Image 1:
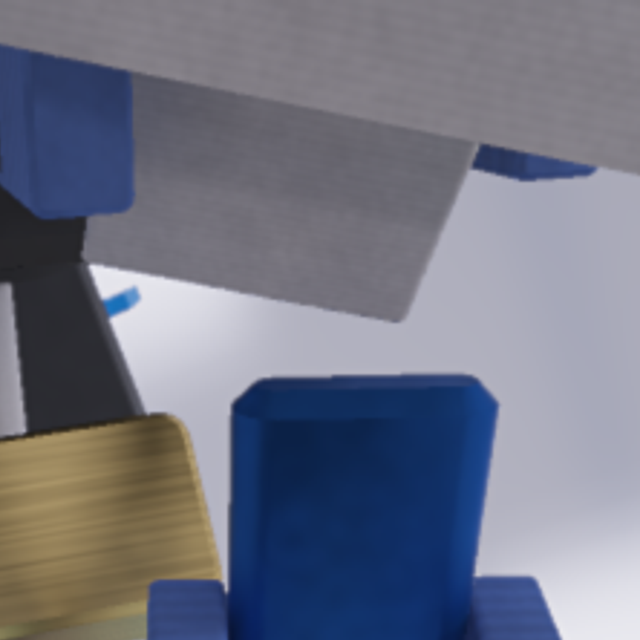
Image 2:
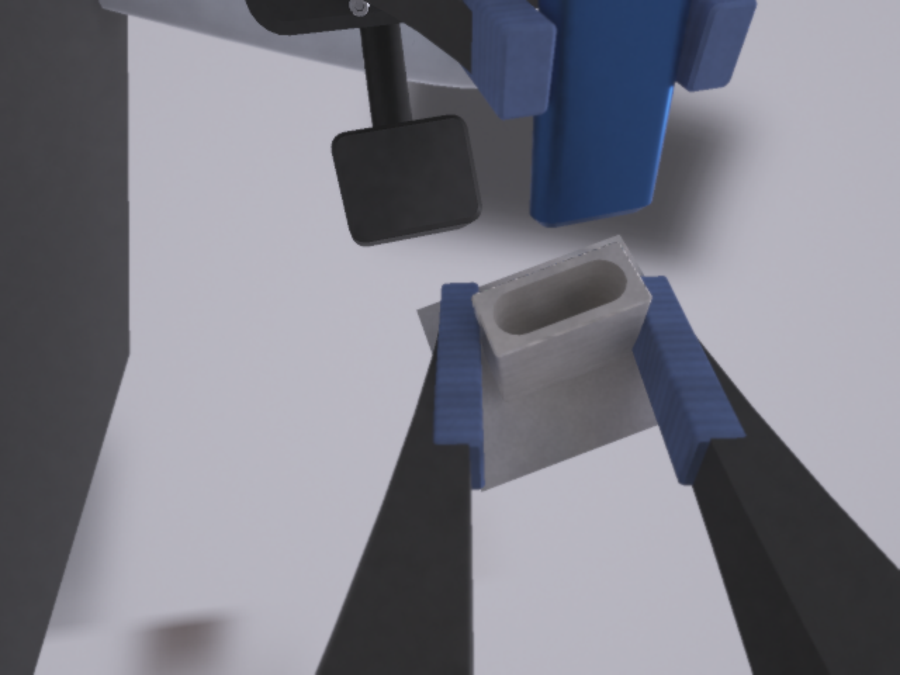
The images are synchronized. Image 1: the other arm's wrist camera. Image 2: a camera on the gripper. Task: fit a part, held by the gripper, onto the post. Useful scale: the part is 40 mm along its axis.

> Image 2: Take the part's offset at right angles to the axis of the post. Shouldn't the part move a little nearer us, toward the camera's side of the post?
No
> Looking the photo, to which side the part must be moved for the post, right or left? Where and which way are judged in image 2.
Right
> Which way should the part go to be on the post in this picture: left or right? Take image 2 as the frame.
right
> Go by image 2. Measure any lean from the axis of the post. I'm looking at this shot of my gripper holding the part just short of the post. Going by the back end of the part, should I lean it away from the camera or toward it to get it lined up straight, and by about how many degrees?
Toward the camera, 24°
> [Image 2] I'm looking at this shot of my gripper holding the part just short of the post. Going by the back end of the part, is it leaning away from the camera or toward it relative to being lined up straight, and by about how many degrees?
Away from the camera, 24°
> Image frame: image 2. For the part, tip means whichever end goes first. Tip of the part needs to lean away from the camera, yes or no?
Yes
